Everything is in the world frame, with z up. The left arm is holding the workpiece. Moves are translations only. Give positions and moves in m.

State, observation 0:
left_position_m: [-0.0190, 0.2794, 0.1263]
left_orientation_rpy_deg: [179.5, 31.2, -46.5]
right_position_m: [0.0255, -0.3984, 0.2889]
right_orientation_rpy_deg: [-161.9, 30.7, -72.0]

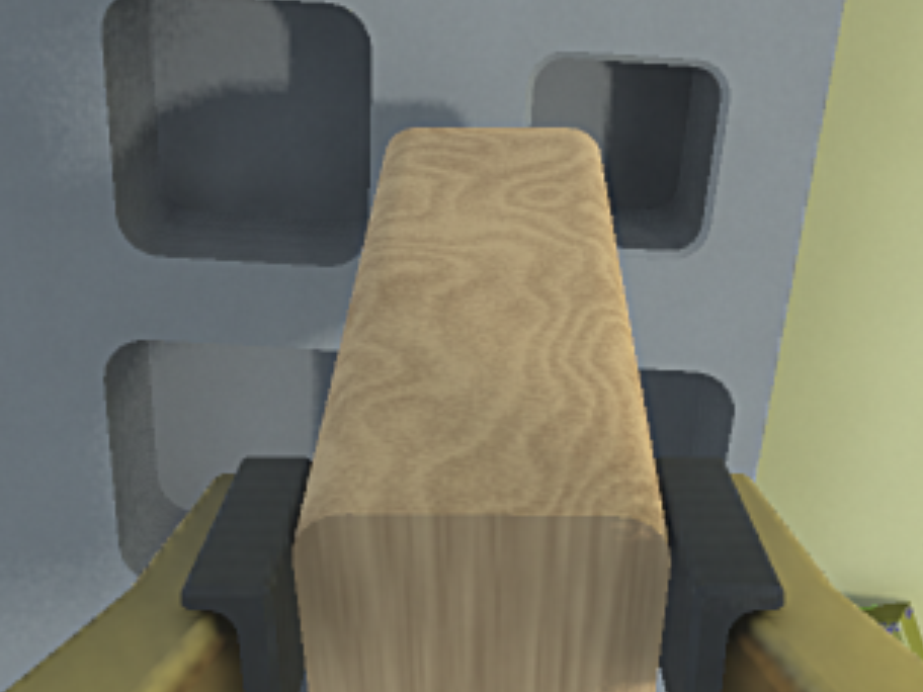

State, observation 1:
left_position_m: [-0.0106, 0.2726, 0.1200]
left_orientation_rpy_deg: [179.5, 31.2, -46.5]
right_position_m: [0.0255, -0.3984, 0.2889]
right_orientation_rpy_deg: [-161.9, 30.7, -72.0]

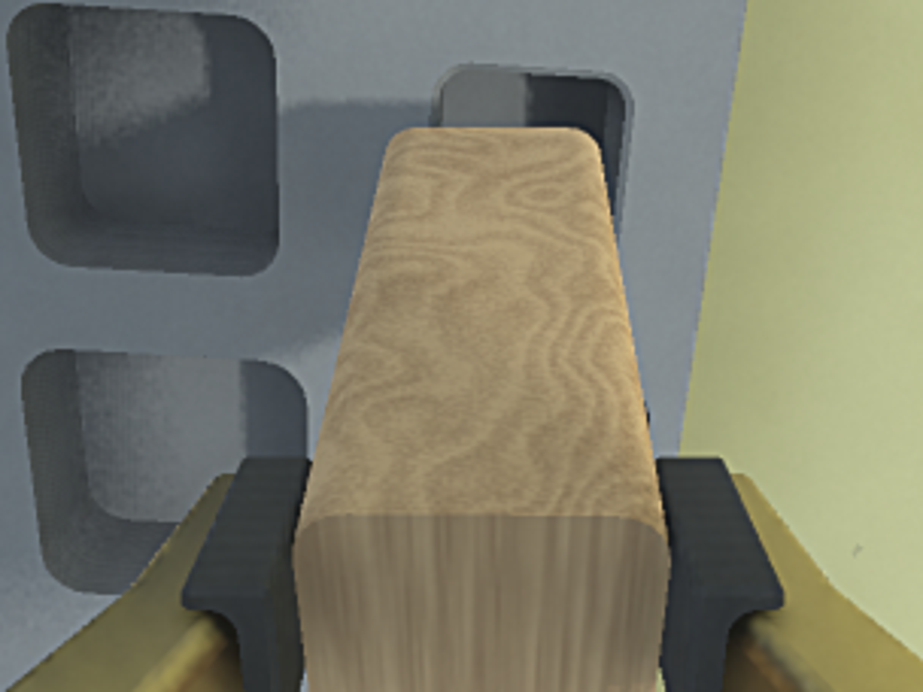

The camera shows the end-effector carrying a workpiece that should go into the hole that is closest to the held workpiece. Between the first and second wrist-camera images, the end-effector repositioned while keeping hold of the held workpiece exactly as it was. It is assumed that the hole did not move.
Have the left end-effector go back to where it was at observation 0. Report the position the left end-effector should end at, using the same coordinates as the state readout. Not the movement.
[-0.0190, 0.2794, 0.1263]
